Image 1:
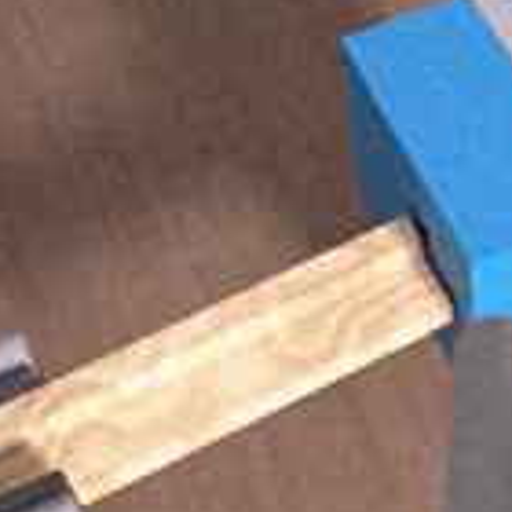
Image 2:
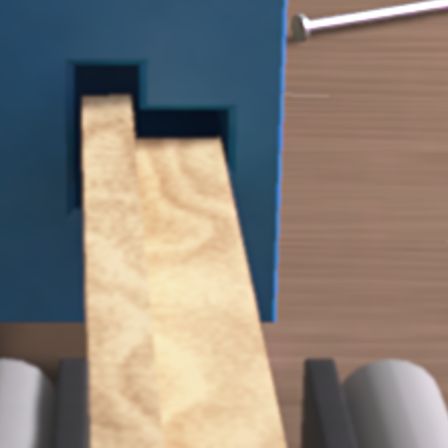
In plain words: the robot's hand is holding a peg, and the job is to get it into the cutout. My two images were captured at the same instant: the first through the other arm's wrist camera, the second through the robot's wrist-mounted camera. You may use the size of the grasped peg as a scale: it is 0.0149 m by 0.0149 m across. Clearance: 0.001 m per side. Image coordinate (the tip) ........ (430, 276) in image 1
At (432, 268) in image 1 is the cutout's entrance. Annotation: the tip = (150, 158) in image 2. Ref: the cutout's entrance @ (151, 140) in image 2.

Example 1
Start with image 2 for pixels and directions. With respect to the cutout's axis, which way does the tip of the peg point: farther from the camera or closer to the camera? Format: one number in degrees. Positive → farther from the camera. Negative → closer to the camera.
-2

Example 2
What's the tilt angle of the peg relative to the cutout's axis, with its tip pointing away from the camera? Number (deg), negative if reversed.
-2

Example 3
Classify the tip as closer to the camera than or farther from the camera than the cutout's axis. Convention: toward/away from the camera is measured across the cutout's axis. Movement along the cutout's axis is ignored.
Farther

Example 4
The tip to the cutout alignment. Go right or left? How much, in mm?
0.1 mm right

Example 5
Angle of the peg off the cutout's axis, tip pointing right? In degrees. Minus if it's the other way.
-1

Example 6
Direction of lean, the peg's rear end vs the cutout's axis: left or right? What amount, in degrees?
1° right

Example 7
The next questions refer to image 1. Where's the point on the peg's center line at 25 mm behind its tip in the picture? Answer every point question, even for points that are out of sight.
(284, 347)

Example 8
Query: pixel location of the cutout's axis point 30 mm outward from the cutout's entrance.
(252, 346)

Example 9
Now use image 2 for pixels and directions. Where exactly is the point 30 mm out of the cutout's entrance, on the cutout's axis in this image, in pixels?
(158, 263)

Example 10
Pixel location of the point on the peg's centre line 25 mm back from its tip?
(163, 270)

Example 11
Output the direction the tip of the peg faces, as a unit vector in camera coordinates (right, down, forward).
[-0.03, -0.35, 0.93]

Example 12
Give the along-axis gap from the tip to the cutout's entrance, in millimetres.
0.5

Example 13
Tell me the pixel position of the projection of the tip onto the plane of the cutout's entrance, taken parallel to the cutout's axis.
(150, 157)

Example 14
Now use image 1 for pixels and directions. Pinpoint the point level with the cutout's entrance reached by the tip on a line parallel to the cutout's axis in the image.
(432, 274)

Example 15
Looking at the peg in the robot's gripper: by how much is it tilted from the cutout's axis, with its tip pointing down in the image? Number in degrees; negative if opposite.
-3

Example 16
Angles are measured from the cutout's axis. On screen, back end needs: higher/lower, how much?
Higher, 3°

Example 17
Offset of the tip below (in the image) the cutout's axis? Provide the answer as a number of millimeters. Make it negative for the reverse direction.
1.0

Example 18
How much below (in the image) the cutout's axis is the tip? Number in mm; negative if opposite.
1.0
